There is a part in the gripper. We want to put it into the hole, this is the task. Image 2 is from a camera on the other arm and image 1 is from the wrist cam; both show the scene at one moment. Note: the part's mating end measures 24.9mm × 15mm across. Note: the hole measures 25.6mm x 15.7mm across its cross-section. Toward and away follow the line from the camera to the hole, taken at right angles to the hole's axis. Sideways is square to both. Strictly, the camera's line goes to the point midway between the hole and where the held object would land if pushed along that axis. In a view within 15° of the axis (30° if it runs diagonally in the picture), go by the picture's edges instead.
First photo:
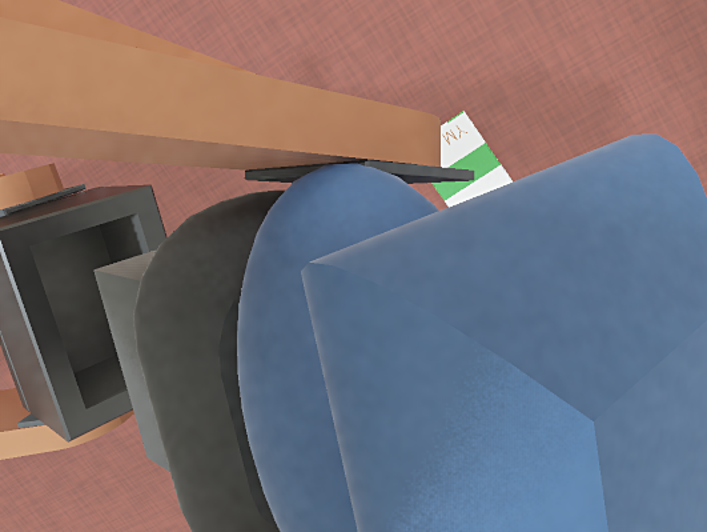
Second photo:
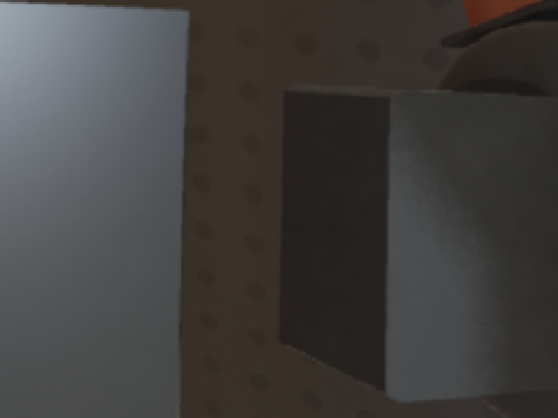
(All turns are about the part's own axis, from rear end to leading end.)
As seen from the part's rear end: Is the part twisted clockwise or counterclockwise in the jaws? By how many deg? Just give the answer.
Counterclockwise, 16°
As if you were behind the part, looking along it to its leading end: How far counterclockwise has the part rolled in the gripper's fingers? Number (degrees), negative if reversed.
16
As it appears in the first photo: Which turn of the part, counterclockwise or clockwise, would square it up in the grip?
Clockwise
